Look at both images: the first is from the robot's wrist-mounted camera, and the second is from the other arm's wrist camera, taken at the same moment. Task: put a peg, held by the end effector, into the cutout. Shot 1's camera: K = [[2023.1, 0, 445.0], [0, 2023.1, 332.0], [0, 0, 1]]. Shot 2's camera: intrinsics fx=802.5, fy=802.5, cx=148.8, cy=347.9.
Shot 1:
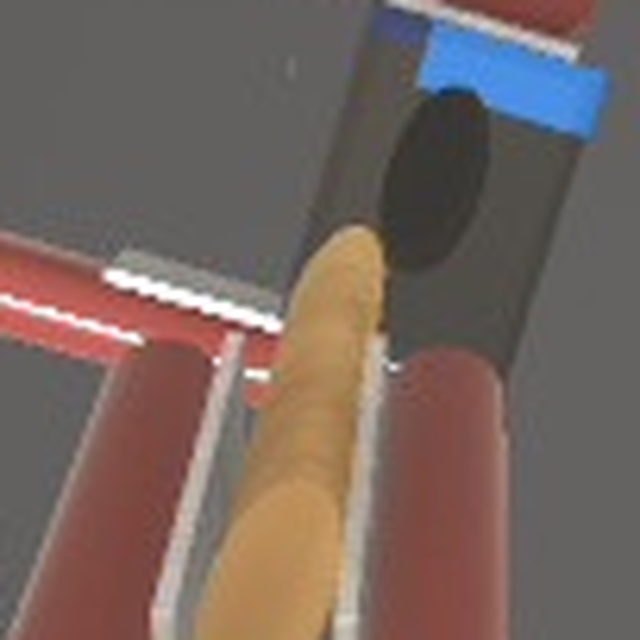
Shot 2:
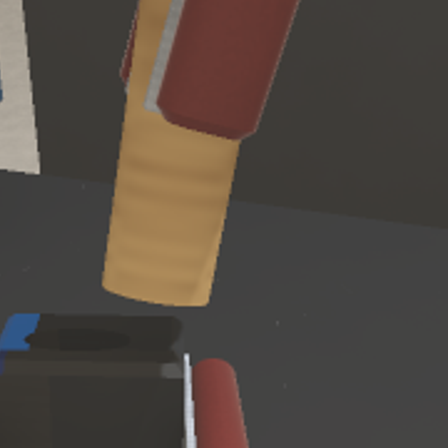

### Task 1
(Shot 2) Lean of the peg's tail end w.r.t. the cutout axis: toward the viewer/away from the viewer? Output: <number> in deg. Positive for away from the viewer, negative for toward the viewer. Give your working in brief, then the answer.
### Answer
If it were straight, the peg would be seen about 68° from end-on
It's seen about 68° from end-on
Its tail end leans 68 - 68 = 0°
Final answer: 0
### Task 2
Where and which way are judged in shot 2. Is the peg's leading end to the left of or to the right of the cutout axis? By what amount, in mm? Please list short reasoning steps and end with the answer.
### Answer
Tip at [155, 293], cutout at [78, 339]
Gap along the axis ≈ 11.1 mm
Pushed straight in, it lands at [153, 356]
Its miss has a component of 75.8 px to the right
Scale that way ≈ 5.93 px/mm
Offset = 75.8 / 5.93 = 12.8 mm
Final answer: 12.8 mm right
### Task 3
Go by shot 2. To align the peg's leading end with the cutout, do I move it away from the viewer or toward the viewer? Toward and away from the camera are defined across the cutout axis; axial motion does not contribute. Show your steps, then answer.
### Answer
Tip at [155, 293], cutout at [78, 339]
Gap along the axis ≈ 11.1 mm
Pushed straight in, it lands at [153, 356]
Its miss has a component of 16.9 px toward the viewer
Scale that way ≈ 2.55 px/mm
Offset = 16.9 / 2.55 = 6.6 mm
Final answer: away
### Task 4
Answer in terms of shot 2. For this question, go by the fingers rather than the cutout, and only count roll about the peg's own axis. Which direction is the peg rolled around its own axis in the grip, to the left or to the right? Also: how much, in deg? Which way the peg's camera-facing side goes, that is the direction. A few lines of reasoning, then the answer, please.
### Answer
Across its tip, its midline runs from [103, 284] to [206, 302]
Square in the fingers, that would run from [104, 291] to [204, 295]
So it's rolled about 19° to the left
Final answer: 19 deg left
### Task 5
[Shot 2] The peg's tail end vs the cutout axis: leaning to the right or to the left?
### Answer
right
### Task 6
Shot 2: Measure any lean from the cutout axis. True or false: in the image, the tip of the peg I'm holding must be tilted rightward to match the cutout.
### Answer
True
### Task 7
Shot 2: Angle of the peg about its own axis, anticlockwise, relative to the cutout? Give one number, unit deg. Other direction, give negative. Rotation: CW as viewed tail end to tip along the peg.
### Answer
-3
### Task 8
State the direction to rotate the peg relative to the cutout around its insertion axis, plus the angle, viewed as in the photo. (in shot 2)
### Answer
counterclockwise, 3°
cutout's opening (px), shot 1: [435, 179]
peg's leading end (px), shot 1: [331, 314]
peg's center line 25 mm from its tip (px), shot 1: [309, 410]
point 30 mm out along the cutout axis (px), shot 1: [447, 222]
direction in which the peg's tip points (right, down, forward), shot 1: [0.01, -0.31, 0.95]
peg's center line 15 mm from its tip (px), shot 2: [170, 202]
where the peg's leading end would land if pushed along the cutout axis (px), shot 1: [334, 293]
